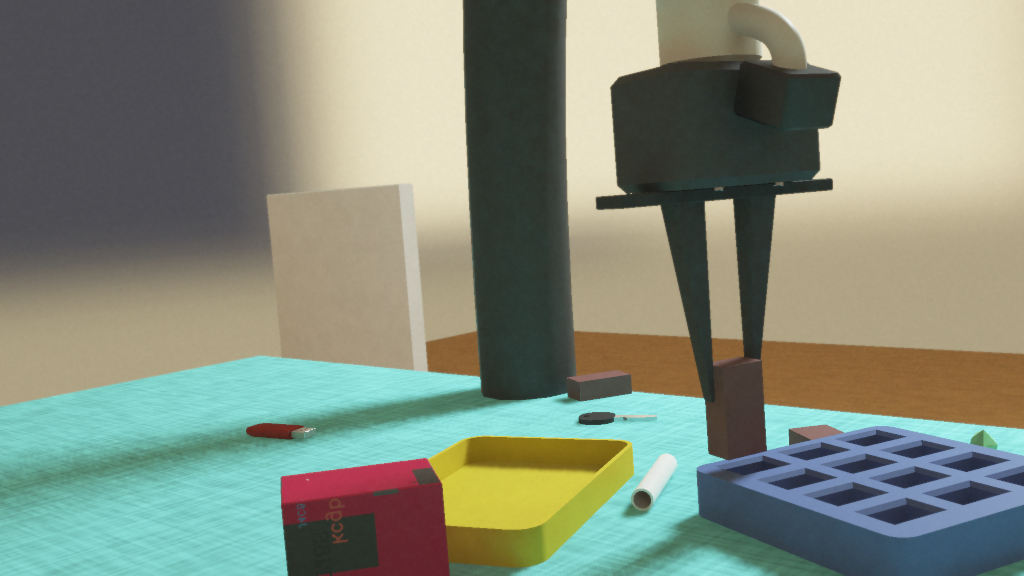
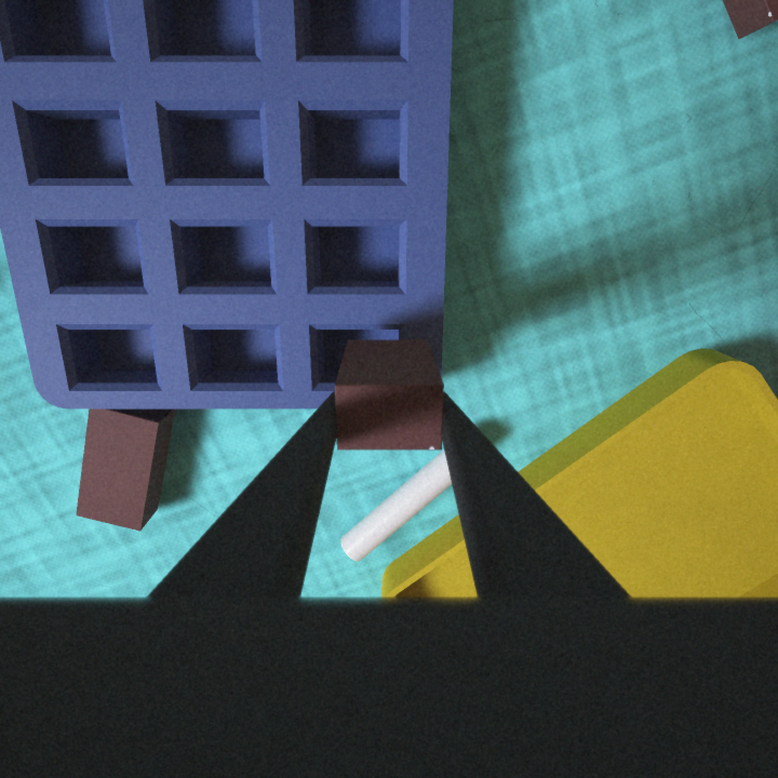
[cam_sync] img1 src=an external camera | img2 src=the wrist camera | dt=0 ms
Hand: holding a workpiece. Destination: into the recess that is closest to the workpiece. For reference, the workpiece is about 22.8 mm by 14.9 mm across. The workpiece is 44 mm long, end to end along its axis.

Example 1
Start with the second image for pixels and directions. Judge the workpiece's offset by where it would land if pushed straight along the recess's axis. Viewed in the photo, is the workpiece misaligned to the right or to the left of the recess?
Right
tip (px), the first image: (737, 452)
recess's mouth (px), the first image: (753, 465)
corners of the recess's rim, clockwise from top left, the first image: (721, 466), (762, 456), (786, 463), (744, 473)
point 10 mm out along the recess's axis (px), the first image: (752, 444)
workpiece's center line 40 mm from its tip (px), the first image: (732, 369)
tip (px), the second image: (387, 364)
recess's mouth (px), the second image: (357, 358)
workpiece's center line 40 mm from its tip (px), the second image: (389, 412)
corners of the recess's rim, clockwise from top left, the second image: (315, 330), (399, 330), (398, 385), (318, 385)
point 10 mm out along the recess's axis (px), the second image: (356, 367)
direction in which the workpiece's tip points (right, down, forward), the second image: [-0.01, -0.31, 0.95]
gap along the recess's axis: 7.7 mm
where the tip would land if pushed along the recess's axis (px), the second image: (387, 357)
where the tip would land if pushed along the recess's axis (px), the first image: (738, 468)
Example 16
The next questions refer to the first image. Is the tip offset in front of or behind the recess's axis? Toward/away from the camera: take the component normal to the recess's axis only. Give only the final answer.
in front
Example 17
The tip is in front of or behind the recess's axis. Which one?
in front
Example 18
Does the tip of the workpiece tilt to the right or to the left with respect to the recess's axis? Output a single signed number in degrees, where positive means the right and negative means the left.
0
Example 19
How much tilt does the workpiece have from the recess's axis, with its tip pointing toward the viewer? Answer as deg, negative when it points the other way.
0
